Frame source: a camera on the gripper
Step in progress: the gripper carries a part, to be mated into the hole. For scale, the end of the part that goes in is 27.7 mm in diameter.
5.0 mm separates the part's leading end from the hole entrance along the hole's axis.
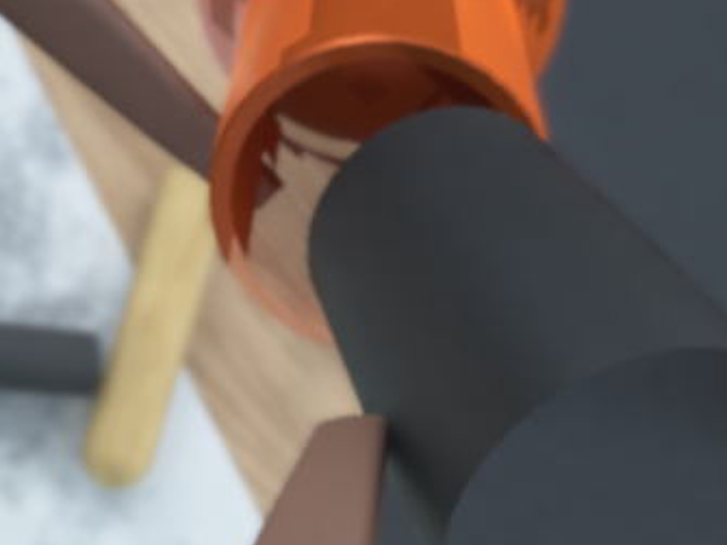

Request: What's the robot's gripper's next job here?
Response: Swing the part's tail end 18 degrees left and 7 degrees to the near side, pivoting on its leading end. Shift the part 5.0 mm left and 0.6 mm to the near side. Then guide it straight in.
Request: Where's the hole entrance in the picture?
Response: [383, 206]
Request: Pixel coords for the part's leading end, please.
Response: [439, 232]
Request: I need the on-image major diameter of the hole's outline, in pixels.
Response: 304
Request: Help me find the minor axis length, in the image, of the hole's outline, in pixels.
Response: 278
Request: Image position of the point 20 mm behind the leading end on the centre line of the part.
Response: [523, 356]
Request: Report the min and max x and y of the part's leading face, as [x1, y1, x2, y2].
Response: [307, 106, 565, 347]
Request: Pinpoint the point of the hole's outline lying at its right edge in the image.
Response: [534, 199]
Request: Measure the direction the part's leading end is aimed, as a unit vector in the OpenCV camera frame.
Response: [-0.35, -0.58, 0.73]
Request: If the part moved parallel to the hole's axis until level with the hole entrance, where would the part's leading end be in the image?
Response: [437, 209]
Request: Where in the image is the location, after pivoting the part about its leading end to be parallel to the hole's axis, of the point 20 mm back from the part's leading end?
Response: [448, 342]
